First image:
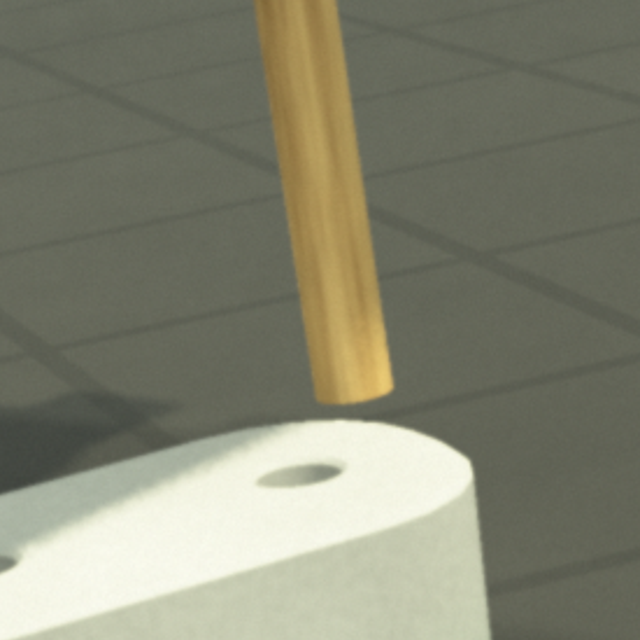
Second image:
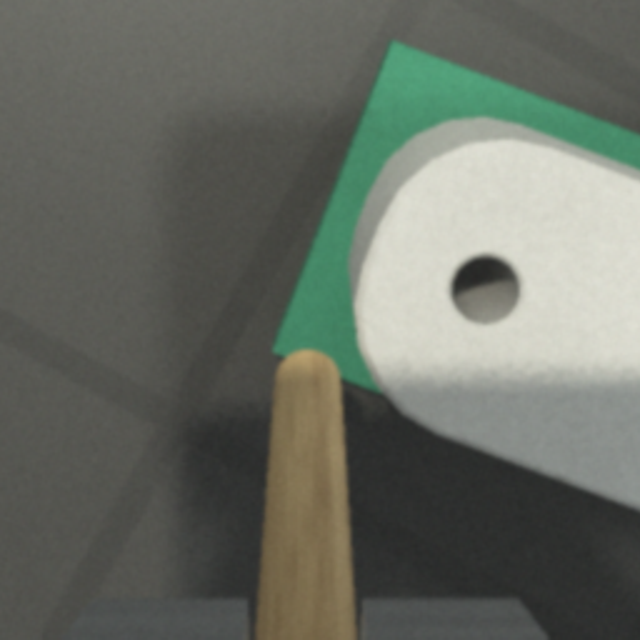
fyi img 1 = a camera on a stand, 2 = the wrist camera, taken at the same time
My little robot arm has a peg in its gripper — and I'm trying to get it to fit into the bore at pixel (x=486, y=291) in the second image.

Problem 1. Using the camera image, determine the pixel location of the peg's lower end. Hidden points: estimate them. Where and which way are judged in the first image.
(354, 392)
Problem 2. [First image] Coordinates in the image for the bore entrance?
(298, 472)
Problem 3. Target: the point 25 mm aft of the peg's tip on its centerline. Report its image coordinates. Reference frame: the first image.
(301, 47)
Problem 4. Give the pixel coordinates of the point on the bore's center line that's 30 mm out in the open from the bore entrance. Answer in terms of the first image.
(240, 25)
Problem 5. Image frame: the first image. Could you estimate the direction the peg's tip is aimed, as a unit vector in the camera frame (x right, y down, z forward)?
[0.17, 0.92, 0.34]
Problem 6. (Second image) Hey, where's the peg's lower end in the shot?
(307, 381)
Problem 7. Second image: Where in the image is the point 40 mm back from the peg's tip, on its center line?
(306, 616)
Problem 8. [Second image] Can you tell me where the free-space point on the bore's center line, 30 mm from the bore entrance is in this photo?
(545, 398)
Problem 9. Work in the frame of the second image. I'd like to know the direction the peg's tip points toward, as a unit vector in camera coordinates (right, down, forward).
[0.00, -0.10, 1.00]
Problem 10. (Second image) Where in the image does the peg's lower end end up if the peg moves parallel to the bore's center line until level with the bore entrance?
(307, 380)
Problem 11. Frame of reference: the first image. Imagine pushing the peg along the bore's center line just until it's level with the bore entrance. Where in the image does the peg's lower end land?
(354, 396)
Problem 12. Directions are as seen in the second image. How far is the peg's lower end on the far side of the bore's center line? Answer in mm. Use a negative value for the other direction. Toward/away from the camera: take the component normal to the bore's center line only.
+3.9
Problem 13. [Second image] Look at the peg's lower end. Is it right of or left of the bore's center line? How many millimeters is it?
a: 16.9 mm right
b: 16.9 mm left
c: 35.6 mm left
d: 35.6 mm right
b
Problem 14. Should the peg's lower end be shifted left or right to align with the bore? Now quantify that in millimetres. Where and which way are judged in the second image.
Right, 16.9 mm
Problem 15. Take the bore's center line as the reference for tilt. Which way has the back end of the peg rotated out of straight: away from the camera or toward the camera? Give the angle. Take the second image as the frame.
Away from the camera, 2°
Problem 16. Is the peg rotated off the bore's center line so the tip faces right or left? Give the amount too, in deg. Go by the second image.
Right, 1 degree
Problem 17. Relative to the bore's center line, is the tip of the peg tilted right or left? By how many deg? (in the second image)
Right, 1 degree
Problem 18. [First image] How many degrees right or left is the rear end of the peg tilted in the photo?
2° left.
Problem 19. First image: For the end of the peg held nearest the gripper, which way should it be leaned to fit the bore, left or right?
right
